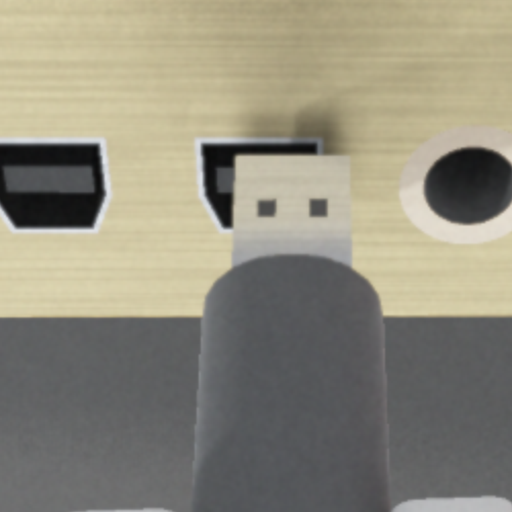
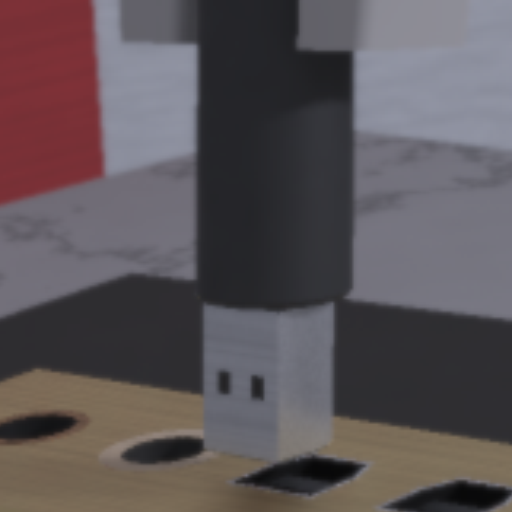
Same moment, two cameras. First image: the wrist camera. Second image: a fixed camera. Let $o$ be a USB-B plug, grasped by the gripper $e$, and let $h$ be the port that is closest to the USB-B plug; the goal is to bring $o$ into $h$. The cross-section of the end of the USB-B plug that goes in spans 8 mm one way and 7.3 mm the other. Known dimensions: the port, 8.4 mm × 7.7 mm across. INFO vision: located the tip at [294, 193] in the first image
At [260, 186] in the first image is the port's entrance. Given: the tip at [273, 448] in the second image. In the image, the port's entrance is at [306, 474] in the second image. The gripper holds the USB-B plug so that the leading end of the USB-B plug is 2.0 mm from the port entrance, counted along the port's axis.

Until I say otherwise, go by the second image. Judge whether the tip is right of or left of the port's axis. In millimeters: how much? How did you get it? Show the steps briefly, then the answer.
Tip at [273, 448], port at [306, 474]
Gap along the axis ≈ 2.0 mm
Pushed straight in, it lands at [275, 473]
Its miss has a component of 30.8 px left
Scale that way ≈ 13.05 px/mm
Offset = 30.8 / 13.05 = 2.4 mm
Final answer: 2.4 mm left
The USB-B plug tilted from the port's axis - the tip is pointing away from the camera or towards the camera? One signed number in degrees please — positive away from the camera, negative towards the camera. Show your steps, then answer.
If it were straight, the USB-B plug would be seen about 73° from end-on
It's seen about 77° from end-on
Its tail end leans 77 - 73 = 4° away from the camera, so its tip points towards the camera
Final answer: -4
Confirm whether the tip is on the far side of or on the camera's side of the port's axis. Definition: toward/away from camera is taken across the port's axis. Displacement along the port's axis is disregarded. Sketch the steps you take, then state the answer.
The second image: tip at [273, 448], port at [306, 474]
The first image: tip at [294, 193], port at [260, 186]
Let g be the gap along the axis, d the offset away from the second image's camera, and s the offset to the right in the second image
s ≈ -2.4 mm
In the second image it looks 2.3 mm out along the axis: 0.96 g + 0.29 d = 2.3
In the first image it looks 2.4 mm across the axis (right is positive): 0.75 d - 0.66 s = 2.4
Solving: g = 2.1 mm, d = 1.1 mm
Final answer: Far side
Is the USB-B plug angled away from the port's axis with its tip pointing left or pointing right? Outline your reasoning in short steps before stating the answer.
Tip at [273, 448]
30 mm back along its center line: [275, 68]
If it were straight, that would be at [249, 73]
The difference has a component of 26.1 px right
At about 13.05 px/mm, that's 26.1 / 13.05 = 2.0 mm
Its tail end leans asin(2.0 / 30) = 4° that way, so its tip points left
Final answer: Left
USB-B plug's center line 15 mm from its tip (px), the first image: [292, 344]
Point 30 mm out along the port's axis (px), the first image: [252, 481]
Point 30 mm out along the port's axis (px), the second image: [282, 98]
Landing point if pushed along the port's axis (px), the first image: [294, 176]
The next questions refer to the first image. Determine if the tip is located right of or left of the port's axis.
Right
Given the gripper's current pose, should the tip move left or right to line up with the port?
Left
